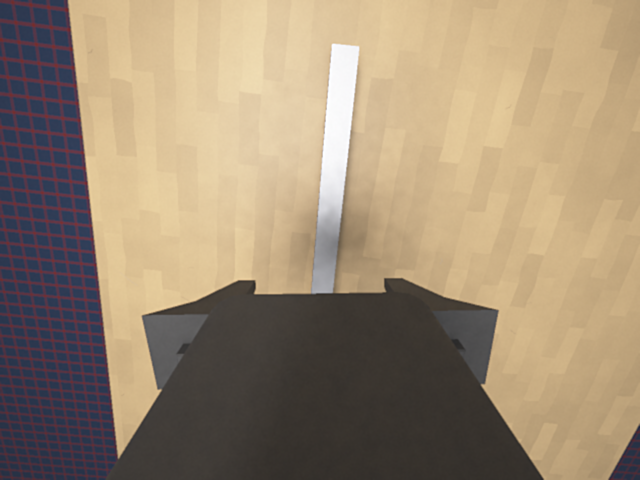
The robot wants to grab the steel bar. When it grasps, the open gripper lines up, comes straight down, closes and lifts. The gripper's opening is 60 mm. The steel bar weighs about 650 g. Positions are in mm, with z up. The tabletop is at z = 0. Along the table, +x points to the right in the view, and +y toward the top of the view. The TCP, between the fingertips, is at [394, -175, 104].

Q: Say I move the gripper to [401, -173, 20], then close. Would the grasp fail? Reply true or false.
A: false

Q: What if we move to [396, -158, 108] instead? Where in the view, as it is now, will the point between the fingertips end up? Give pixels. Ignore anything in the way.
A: [322, 250]

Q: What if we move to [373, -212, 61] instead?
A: [286, 305]

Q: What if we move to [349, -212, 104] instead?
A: [229, 350]

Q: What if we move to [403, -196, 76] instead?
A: [334, 294]
